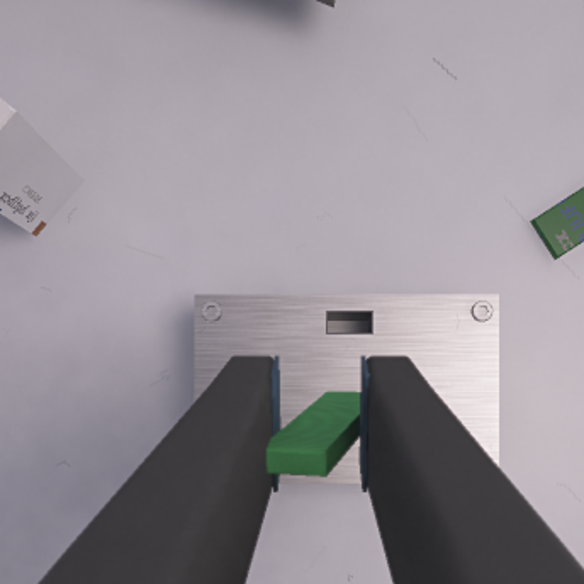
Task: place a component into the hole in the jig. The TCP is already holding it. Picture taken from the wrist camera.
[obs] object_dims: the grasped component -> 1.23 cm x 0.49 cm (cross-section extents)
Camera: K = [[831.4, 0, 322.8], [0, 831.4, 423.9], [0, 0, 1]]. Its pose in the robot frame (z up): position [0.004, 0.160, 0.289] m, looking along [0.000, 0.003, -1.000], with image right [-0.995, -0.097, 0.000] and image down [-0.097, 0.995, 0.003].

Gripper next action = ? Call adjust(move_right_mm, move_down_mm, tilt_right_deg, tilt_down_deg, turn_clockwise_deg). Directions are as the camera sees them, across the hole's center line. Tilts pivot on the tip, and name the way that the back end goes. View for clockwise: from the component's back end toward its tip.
adjust(1.3, -26.5, 16, -15, 0)
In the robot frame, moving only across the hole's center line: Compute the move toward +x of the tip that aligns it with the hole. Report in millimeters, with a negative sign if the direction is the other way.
1
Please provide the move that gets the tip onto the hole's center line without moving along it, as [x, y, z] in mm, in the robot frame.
[1.3, -26.5, 0.0]
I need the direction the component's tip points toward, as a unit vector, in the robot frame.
[-0.24, -0.28, -0.93]
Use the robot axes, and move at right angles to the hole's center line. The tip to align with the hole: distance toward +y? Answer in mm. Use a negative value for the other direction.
-26
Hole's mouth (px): [350, 322]
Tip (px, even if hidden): [353, 401]
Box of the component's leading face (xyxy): [330, 392, 377, 410]
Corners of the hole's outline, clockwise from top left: [327, 312], [372, 312], [372, 332], [327, 332]
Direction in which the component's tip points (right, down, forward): [0.27, -0.26, 0.93]
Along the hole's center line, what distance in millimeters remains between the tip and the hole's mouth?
Unclear when looking along the axis: probably 61 to 89 mm. A look from the side would settle it.
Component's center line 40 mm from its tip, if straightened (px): [362, 396]
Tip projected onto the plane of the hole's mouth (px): [345, 406]
